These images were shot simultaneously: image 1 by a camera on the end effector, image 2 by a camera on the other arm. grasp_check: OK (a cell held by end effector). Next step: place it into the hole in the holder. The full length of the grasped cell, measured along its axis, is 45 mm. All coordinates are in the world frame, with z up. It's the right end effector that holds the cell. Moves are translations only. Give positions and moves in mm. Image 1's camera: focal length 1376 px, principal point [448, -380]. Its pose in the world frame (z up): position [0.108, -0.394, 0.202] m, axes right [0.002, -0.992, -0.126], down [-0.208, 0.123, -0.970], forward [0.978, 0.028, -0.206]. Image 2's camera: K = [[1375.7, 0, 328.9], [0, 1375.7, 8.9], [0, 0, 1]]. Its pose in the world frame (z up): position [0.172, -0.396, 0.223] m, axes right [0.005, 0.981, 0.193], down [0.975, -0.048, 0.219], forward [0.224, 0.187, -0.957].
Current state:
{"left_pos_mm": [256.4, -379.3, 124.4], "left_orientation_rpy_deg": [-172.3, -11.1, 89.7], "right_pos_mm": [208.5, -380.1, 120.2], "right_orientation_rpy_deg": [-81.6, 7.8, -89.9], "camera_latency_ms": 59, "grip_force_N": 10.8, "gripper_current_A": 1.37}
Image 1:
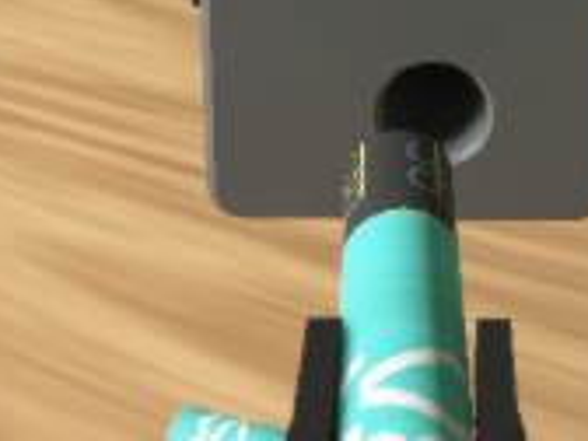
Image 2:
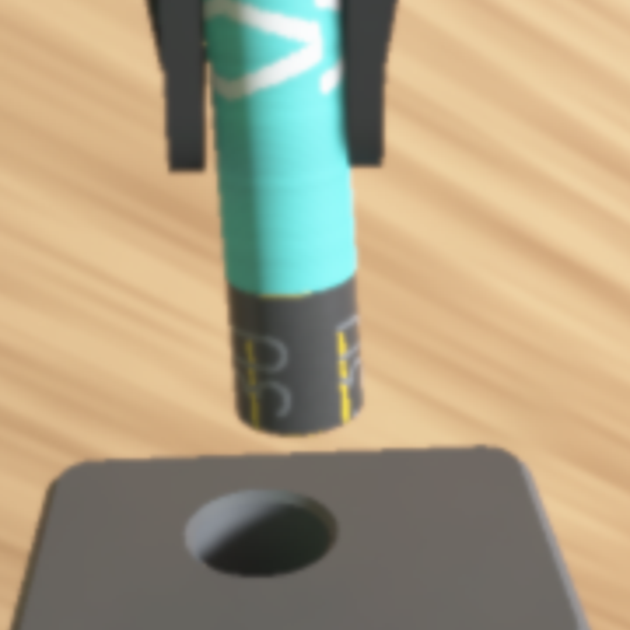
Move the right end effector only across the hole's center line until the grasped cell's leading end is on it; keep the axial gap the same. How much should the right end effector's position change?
[0.0, -3.2, -1.1]
